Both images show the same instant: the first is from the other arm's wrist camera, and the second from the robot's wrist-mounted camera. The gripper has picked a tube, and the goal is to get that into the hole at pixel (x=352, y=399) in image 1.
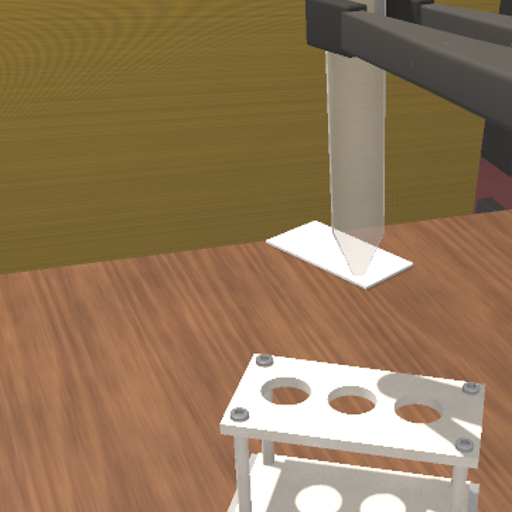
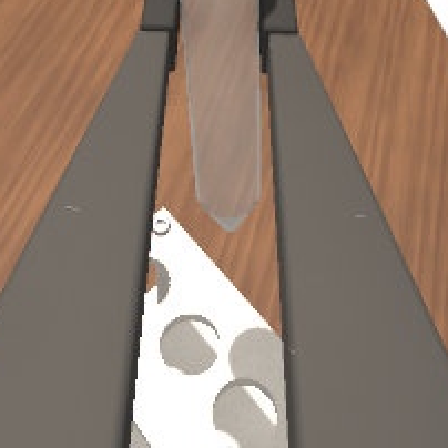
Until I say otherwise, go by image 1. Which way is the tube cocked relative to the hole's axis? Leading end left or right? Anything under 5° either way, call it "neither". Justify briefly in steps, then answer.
Leading end at [358, 273]
50 mm back along its center line: [356, 130]
If it were straight, that would be at [364, 129]
The difference has a component of 8.1 px left
At about 3.18 px/mm, that's 8.1 / 3.18 = 2.5 mm
Its rear end leans asin(2.5 / 50) = 3° that way, so its leading end points right
=> neither

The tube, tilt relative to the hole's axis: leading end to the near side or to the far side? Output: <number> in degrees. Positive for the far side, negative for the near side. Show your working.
Leading end at [358, 273]
50 mm back along its center line: [356, 130]
If it were straight, that would be at [364, 129]
The difference has a component of 1.1 px to the near side
At about 1.07 px/mm, that's 1.1 / 1.07 = 1.0 mm
Its rear end leans asin(1.0 / 50) = 1° that way, so its leading end points to the far side
=> 1

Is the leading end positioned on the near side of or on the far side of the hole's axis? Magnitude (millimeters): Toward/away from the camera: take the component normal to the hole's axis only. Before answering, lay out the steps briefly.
Image 1: leading end at [358, 273], hole at [352, 399]
Image 2: leading end at [229, 224], hole at [189, 343]
Let g be the gap along the axis, d the offset away from image 1's camera, and s the offset to the right in image 1
s ≈ 0.4 mm
In image 1 it looks 44.5 mm out along the axis: 0.82 g + 0.58 d = 44.5
In image 2 it looks 11.8 mm across the axis (right is positive): 0.69 d + 0.72 s = 11.8
Solving: g = 42.5 mm, d = 16.7 mm
=> far side, 16.7 mm

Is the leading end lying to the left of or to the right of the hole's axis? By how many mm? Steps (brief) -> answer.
Leading end at [358, 273], hole at [352, 399]
Gap along the axis ≈ 42.7 mm
Pushed straight in, it lands at [354, 375]
Its miss has a component of 1.2 px right
Scale that way ≈ 2.66 px/mm
Offset = 1.2 / 2.66 = 0.5 mm
=> right, 0.5 mm
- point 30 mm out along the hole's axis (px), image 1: [355, 329]
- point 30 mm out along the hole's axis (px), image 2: [189, 290]
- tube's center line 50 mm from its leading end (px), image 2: [224, 102]
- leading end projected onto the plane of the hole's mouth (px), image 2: [226, 304]

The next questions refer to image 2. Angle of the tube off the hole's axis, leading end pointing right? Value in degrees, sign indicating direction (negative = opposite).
3

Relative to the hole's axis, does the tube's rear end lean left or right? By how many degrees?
left, 3°

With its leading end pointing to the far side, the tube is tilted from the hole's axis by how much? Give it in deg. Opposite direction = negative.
-1

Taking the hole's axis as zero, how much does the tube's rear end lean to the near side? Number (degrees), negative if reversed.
-1
